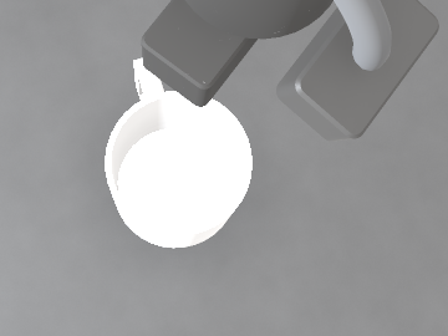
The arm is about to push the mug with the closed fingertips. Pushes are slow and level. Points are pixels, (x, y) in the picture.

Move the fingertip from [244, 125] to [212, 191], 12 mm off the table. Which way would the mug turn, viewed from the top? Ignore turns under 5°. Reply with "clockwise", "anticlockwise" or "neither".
clockwise
